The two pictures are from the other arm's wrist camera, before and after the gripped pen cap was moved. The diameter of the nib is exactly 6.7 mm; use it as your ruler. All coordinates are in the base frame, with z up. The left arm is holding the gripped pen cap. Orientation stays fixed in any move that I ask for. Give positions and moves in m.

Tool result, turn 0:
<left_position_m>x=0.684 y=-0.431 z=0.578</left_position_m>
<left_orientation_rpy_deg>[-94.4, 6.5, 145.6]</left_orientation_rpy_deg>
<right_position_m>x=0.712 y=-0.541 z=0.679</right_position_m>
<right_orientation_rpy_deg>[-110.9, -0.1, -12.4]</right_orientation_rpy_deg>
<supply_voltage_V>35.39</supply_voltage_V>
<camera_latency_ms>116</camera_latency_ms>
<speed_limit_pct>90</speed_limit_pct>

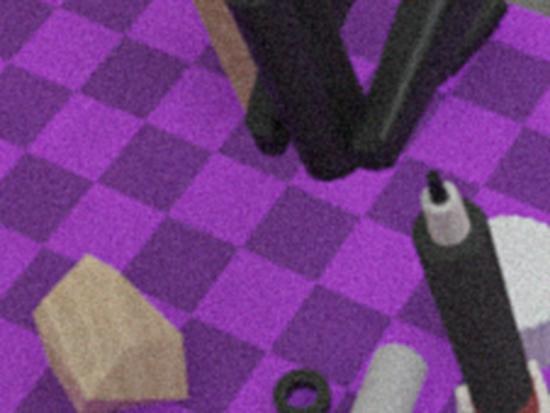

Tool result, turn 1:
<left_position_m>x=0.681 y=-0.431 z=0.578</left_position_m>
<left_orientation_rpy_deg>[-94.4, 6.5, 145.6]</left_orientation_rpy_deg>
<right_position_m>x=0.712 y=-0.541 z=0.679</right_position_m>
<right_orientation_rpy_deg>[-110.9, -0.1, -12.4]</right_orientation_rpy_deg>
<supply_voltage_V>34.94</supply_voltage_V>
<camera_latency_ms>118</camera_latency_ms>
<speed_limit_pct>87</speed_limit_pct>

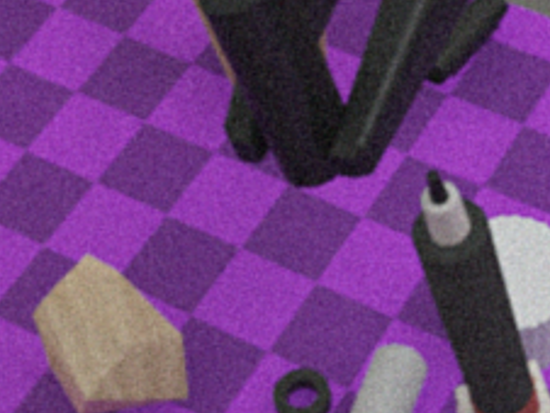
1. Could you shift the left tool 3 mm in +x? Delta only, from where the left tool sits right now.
x=0.003 y=0.000 z=0.000

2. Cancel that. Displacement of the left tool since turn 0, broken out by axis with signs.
x=-0.003 y=0.000 z=0.000
